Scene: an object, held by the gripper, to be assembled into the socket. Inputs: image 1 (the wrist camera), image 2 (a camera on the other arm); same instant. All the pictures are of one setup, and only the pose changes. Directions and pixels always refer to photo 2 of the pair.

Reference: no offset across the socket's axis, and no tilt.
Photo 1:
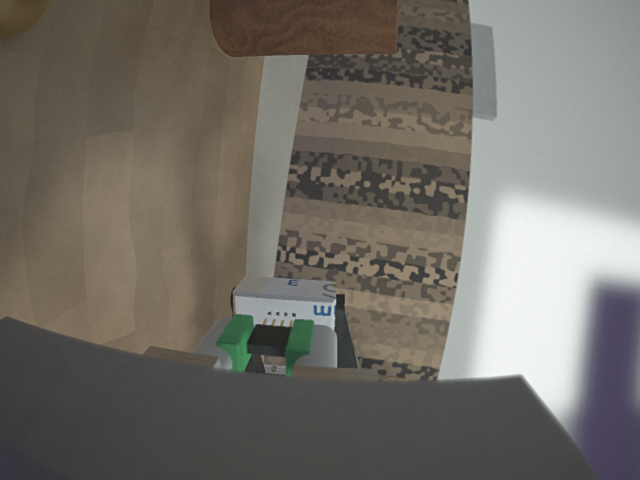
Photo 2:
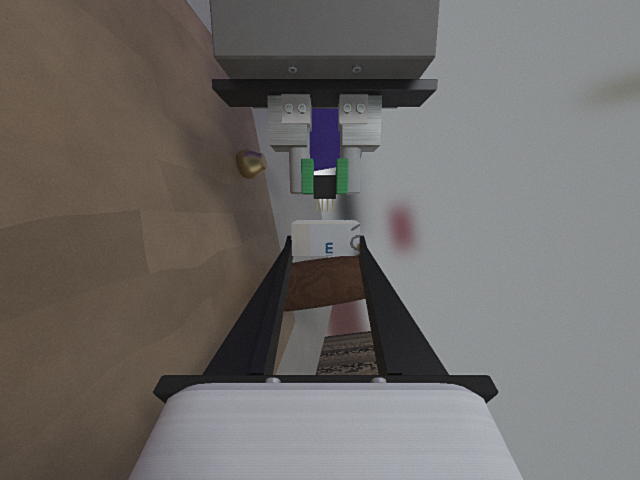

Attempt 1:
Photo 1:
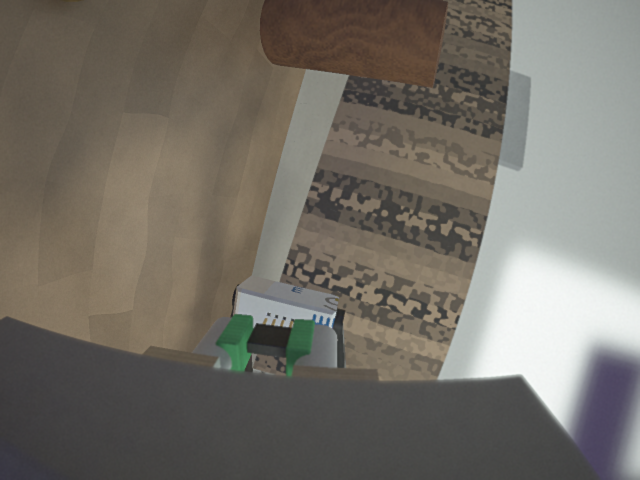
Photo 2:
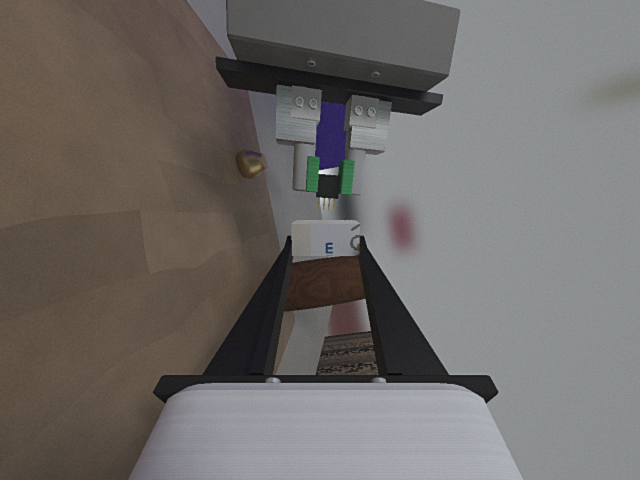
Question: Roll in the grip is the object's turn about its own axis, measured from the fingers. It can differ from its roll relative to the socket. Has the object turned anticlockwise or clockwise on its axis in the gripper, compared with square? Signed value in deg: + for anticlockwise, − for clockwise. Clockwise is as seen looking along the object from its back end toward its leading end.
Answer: -3
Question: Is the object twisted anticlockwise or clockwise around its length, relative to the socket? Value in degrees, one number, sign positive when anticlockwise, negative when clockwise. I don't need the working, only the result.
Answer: 6
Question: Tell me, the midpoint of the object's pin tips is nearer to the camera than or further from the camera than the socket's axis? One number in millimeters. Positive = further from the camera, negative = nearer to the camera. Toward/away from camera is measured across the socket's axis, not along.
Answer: 1.5
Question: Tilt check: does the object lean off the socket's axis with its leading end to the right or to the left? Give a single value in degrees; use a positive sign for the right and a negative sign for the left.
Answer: -4
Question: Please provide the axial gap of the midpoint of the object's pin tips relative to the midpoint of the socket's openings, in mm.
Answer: 7.0

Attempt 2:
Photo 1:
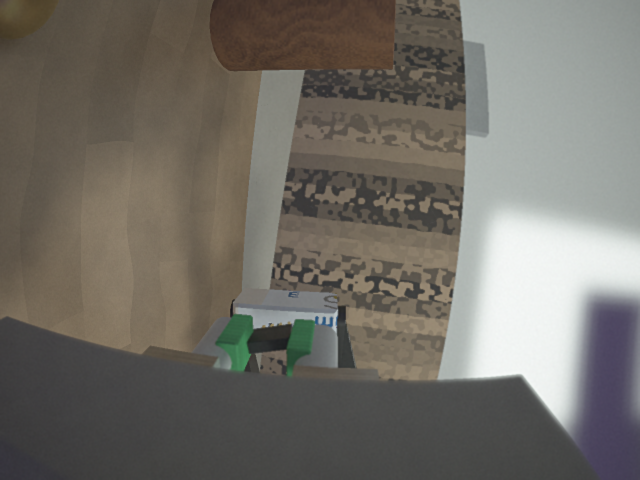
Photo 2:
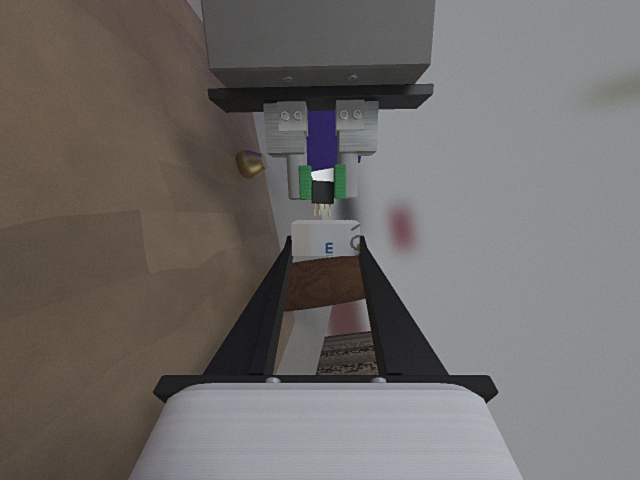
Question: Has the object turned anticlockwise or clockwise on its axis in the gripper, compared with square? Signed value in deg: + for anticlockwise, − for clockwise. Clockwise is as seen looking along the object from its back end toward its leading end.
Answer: 12
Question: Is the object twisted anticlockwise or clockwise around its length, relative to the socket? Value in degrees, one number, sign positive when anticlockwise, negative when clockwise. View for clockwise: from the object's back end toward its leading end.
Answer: 12
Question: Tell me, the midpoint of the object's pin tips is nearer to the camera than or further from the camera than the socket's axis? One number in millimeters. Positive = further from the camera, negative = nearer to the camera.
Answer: 1.8
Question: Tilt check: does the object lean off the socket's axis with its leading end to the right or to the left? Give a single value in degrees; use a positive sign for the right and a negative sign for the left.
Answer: -2
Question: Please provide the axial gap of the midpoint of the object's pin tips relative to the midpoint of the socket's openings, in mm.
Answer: 3.1

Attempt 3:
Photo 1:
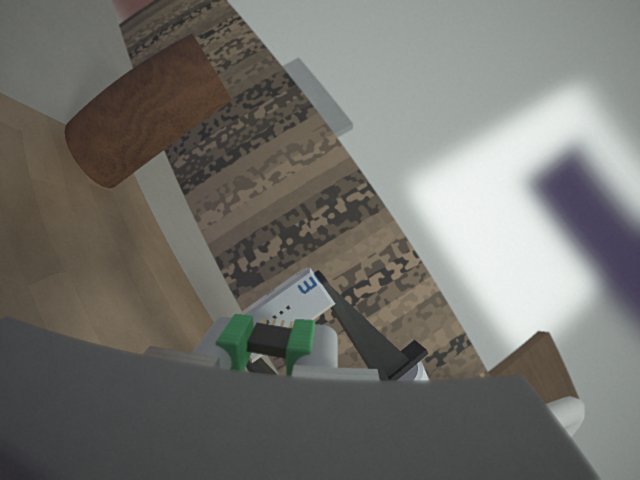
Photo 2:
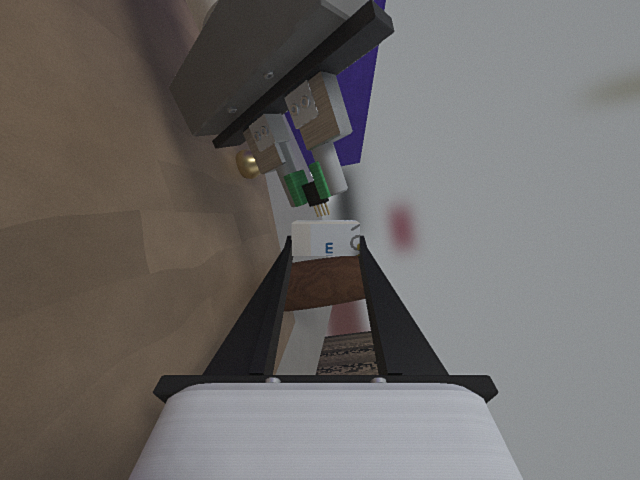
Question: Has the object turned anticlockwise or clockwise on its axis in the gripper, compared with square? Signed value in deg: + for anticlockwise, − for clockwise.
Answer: -6
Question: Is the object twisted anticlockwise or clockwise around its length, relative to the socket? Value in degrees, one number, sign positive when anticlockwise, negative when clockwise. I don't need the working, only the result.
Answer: -42
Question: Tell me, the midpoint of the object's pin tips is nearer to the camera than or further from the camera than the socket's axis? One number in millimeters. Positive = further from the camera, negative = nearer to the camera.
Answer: -1.7
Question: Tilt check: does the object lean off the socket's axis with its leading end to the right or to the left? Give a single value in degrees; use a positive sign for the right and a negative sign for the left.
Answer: 20
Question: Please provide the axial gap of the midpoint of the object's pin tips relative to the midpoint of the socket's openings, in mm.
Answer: 3.4

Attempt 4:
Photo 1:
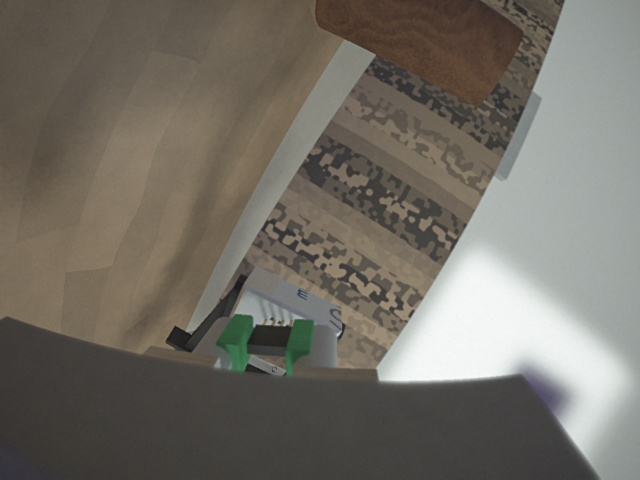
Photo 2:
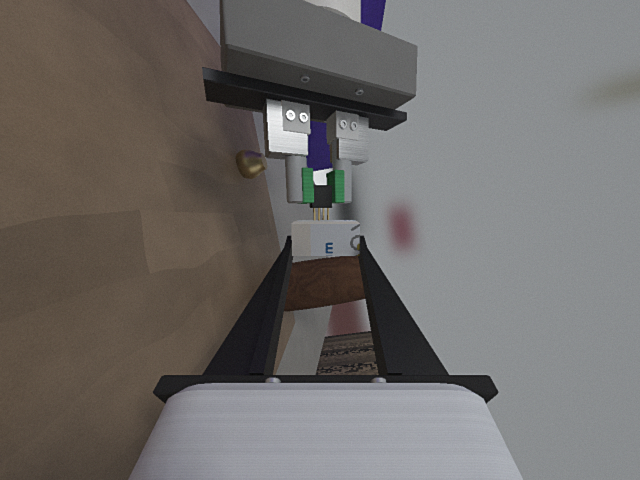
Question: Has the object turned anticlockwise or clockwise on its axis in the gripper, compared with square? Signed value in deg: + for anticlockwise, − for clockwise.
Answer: 1
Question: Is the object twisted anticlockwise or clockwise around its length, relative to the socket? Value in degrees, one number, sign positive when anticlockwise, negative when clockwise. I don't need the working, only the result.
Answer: 26
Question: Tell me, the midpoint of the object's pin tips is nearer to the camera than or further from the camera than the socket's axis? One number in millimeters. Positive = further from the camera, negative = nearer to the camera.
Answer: 0.8
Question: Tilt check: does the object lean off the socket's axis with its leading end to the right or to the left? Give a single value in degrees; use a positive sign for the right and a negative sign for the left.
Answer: 1
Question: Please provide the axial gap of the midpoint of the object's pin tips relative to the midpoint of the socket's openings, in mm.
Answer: 0.2
